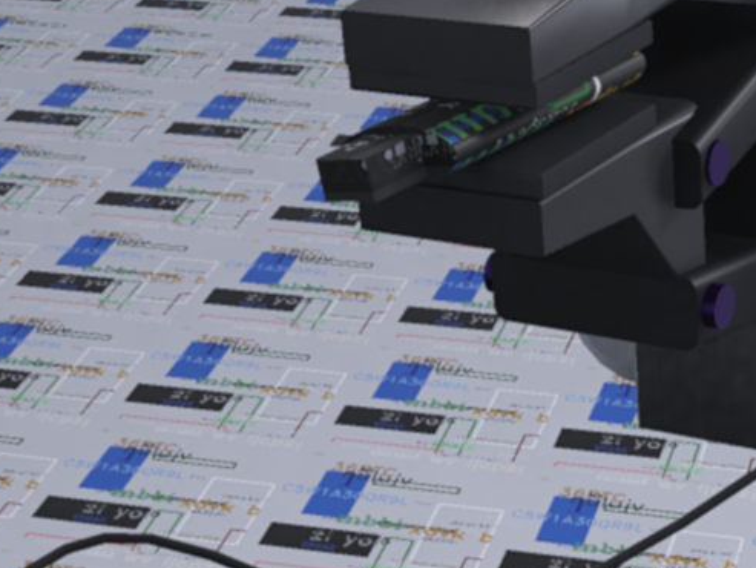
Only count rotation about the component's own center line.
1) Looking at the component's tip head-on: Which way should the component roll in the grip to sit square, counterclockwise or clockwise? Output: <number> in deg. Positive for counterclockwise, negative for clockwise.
-9
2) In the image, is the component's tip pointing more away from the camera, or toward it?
Toward
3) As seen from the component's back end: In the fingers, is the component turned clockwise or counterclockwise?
Clockwise
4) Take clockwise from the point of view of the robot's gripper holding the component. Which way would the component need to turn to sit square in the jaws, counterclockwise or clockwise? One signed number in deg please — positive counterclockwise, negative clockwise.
9
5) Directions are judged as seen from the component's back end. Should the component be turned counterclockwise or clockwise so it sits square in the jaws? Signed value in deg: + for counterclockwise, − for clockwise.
9
